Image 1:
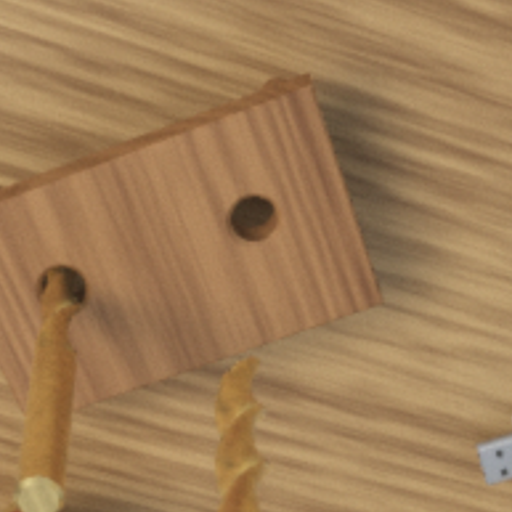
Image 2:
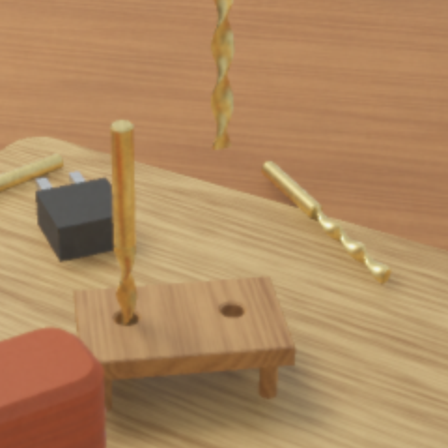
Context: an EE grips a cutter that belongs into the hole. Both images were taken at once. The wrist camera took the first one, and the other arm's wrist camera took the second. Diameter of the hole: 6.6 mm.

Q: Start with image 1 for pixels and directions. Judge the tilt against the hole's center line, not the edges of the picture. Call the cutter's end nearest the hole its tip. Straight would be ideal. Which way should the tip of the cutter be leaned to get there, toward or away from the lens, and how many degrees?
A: Toward the lens, 6°

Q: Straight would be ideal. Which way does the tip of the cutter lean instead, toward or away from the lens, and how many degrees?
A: Away from the lens, 6°

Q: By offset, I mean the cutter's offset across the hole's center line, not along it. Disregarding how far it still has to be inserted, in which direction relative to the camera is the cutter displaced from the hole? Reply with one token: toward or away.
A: toward

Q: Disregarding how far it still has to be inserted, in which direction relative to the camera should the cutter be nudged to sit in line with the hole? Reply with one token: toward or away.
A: away

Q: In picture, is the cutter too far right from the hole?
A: No
